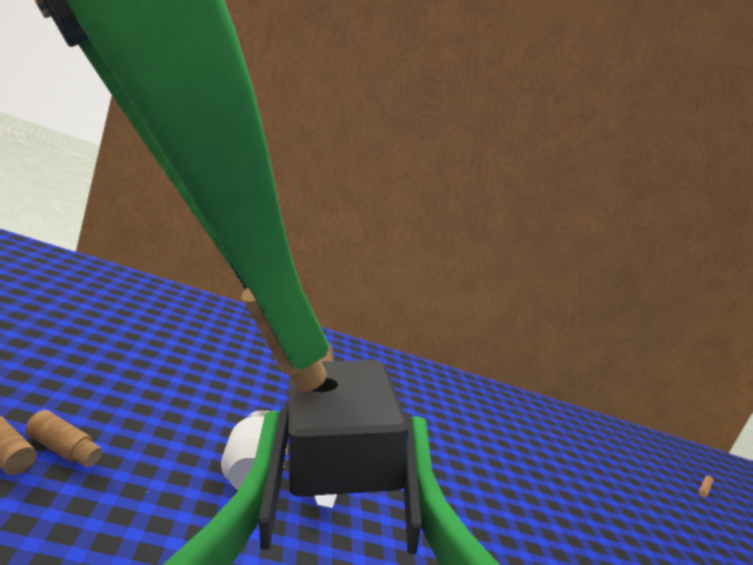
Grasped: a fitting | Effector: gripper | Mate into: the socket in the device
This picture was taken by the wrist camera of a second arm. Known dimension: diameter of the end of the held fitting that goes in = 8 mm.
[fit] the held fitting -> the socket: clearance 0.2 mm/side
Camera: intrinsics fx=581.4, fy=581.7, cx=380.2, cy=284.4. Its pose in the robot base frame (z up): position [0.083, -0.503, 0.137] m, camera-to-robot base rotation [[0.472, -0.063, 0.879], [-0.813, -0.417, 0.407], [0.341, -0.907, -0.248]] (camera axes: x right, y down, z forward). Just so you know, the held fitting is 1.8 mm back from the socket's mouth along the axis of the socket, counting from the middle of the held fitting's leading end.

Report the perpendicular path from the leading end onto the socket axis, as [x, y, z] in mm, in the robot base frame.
[2.3, -1.1, 0.7]
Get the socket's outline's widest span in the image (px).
34
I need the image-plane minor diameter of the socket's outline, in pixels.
15
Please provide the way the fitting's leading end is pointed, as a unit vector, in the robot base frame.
[0.51, -0.43, -0.75]
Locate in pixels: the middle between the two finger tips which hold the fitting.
[300, 346]
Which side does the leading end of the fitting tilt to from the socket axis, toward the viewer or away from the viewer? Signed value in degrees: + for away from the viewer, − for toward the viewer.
11
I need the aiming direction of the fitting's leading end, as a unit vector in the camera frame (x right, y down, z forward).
[0.34, 0.82, 0.45]
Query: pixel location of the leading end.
[311, 380]
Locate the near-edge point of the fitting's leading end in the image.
[312, 389]
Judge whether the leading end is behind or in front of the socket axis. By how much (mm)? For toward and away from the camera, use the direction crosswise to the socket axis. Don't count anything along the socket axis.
1.2 mm in front
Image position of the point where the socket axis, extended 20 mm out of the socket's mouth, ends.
[321, 308]
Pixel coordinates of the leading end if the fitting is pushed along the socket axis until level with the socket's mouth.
[311, 387]
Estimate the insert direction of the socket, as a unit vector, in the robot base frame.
[0.16, -0.26, -0.95]
